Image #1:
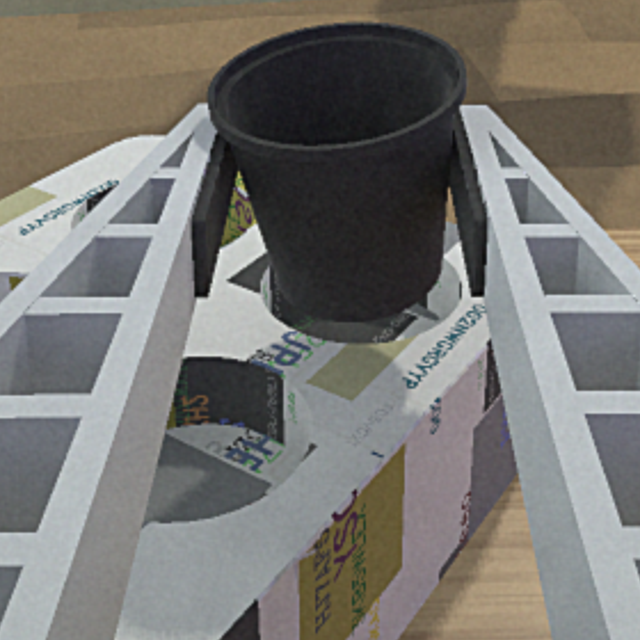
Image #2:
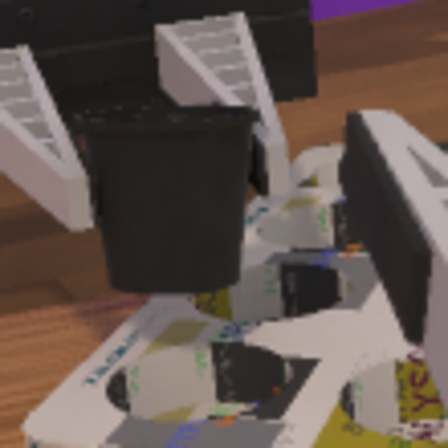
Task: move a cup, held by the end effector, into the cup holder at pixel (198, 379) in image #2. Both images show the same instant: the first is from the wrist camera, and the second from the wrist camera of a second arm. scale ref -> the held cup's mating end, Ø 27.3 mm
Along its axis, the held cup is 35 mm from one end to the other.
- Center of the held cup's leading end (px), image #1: (359, 266)
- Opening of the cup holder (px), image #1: (361, 284)
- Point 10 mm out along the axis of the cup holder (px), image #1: (361, 237)
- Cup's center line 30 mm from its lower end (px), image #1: (340, 109)
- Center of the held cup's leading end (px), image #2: (174, 281)
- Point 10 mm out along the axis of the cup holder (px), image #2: (192, 332)
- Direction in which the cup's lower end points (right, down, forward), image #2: [0.04, 0.99, 0.09]
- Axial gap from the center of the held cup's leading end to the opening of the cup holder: 14.8 mm
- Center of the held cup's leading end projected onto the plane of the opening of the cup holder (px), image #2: (182, 346)
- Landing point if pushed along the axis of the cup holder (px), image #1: (359, 341)
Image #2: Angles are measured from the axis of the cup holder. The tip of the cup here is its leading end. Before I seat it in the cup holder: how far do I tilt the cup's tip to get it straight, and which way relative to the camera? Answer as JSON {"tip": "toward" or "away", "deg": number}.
{"tip": "away", "deg": 8}
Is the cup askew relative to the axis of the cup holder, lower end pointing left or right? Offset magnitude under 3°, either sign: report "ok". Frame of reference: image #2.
Left
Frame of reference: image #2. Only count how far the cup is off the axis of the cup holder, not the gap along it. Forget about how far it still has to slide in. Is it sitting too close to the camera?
No
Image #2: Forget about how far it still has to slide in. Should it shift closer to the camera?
Yes
